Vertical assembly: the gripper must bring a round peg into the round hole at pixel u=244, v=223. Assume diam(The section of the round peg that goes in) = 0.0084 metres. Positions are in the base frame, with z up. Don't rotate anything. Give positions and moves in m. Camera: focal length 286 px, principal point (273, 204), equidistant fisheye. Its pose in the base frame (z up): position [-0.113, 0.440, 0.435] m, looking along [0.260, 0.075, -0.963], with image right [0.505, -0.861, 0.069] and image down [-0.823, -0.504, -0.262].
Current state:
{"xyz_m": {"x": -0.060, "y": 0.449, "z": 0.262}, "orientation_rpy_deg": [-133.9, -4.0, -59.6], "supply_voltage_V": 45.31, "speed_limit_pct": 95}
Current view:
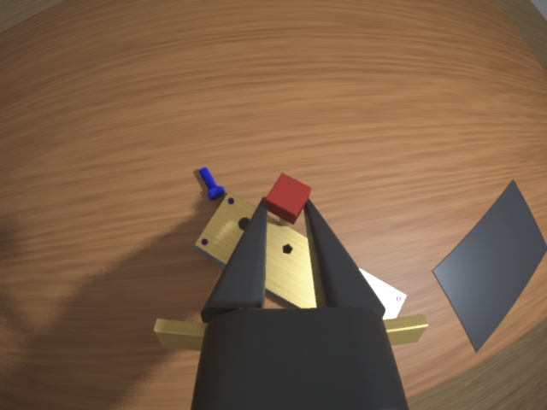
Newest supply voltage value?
45.31 V

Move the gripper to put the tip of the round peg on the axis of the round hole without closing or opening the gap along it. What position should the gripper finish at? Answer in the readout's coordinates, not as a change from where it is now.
{"x": -0.076, "y": 0.473, "z": 0.262}

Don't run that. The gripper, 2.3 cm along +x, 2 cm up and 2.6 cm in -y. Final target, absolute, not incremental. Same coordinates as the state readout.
{"x": -0.037, "y": 0.423, "z": 0.282}
